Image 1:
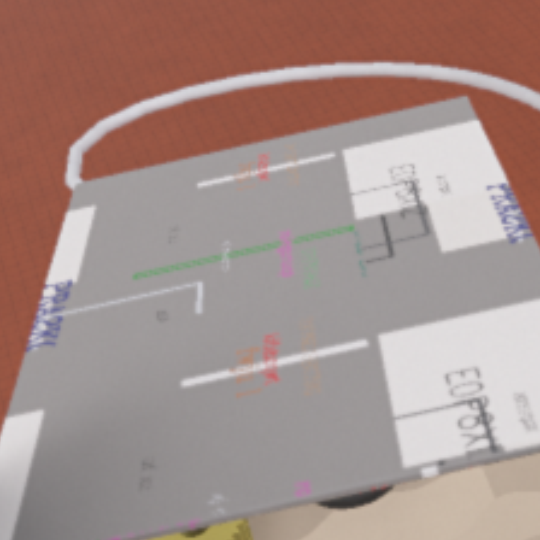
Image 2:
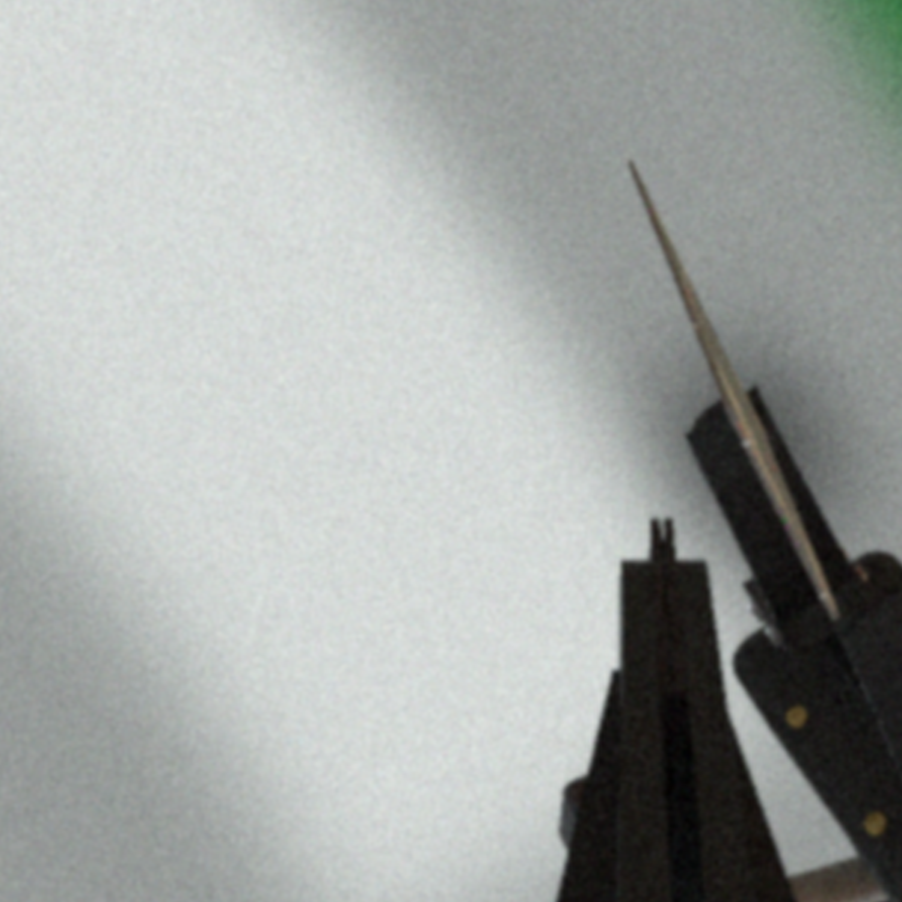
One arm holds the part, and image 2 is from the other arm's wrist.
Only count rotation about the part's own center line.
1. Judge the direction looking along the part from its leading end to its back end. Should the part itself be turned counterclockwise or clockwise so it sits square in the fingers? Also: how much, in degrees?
14° counterclockwise

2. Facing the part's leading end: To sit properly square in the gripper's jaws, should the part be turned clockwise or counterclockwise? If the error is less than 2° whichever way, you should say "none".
Counterclockwise

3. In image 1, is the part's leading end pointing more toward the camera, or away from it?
Away

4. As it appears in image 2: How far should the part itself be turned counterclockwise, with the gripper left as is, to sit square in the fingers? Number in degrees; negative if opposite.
14

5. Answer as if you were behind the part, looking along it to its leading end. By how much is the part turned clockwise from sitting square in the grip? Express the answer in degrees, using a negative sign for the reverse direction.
-14
